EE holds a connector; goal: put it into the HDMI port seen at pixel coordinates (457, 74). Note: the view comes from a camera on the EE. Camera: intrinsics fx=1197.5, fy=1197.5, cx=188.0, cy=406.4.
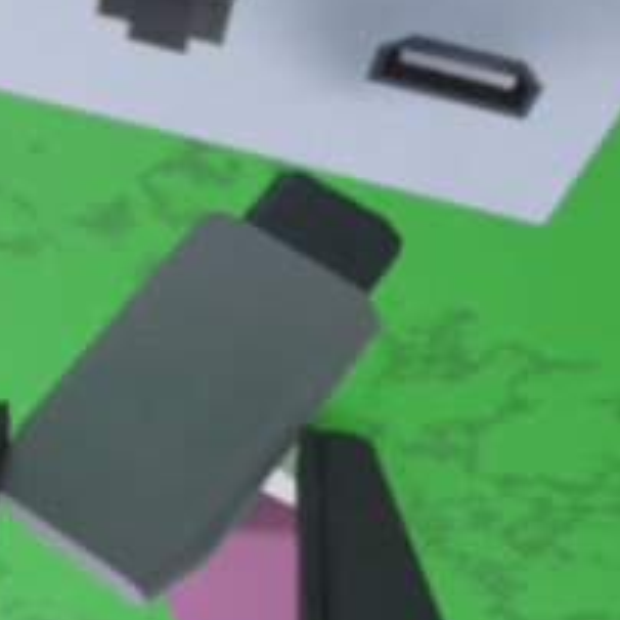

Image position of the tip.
[341, 206]
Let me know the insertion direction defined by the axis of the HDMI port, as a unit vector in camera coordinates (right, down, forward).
[0.17, -0.85, 0.50]
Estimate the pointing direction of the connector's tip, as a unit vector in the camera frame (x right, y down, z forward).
[0.58, -0.73, 0.37]
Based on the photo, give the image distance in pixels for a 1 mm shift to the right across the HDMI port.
10.5
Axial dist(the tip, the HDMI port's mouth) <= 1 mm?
No
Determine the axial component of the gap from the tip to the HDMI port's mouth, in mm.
12.9
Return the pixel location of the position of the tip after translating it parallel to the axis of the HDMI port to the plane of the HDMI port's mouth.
[355, 109]
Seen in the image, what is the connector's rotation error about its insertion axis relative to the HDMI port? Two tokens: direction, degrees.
anticlockwise 7
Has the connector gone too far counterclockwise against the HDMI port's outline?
Yes
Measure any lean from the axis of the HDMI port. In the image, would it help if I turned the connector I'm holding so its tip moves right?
No
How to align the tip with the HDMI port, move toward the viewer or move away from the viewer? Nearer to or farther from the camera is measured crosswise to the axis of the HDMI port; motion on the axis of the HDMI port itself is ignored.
Toward
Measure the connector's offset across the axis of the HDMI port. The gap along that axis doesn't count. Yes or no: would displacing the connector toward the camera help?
Yes
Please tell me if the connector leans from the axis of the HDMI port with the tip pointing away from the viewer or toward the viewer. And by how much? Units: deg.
1° toward
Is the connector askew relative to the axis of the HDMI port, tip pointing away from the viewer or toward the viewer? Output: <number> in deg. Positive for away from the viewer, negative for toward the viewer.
-1
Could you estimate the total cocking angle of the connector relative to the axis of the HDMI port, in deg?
26
